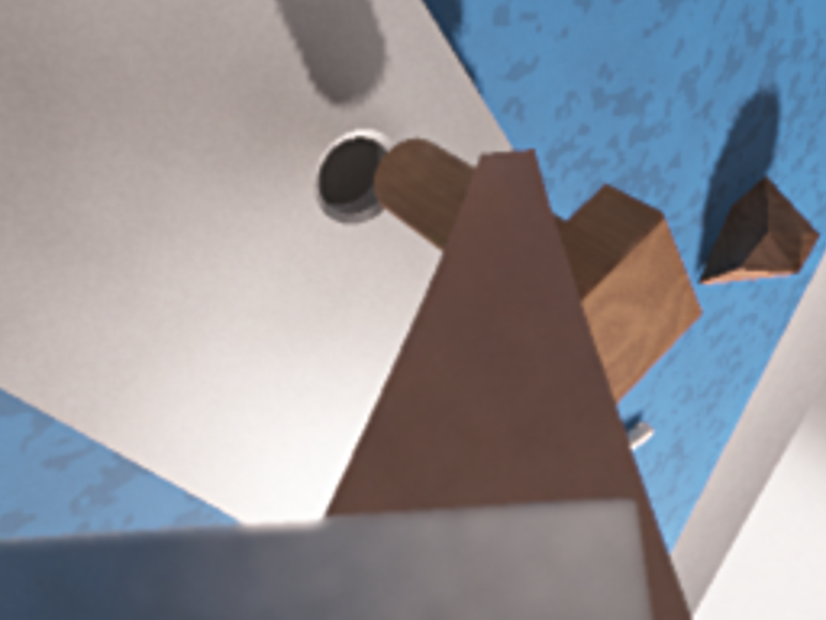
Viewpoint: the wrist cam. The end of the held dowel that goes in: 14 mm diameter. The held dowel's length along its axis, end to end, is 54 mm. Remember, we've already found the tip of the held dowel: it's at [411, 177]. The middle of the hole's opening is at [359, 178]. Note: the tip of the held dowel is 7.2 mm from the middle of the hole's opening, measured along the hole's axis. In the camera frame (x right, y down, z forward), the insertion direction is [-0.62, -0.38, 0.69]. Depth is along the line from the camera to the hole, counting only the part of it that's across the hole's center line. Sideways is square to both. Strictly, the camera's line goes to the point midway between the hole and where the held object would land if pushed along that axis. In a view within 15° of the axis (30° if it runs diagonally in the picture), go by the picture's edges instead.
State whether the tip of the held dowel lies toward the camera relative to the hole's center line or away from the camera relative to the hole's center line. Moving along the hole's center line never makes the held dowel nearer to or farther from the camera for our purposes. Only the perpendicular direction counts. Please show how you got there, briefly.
Tip at [411, 177], hole at [359, 178]
Gap along the axis ≈ 7.2 mm
Pushed straight in, it lands at [390, 164]
Its miss has a component of 17.6 px away from the camera
Scale that way ≈ 4.83 px/mm
Offset = 17.6 / 4.83 = 3.6 mm
=> Away
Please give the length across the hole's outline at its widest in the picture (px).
83
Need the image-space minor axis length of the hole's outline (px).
70
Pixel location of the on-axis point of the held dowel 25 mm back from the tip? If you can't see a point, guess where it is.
[497, 234]
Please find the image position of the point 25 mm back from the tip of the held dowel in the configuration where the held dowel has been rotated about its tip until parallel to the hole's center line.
[499, 232]
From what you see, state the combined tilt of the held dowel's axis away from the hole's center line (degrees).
1
